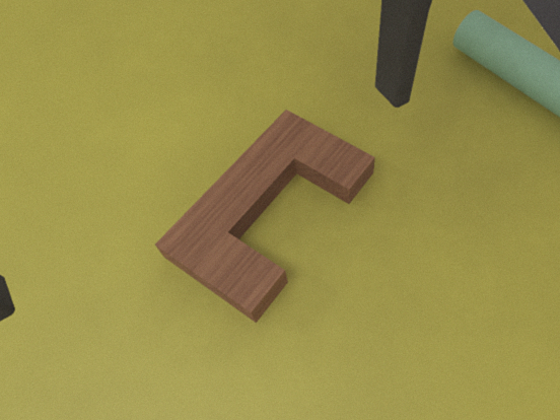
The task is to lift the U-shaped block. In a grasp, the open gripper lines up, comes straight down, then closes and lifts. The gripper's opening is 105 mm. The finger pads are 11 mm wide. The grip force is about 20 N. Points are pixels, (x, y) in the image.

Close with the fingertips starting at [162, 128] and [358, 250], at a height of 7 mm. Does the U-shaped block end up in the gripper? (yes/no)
yes
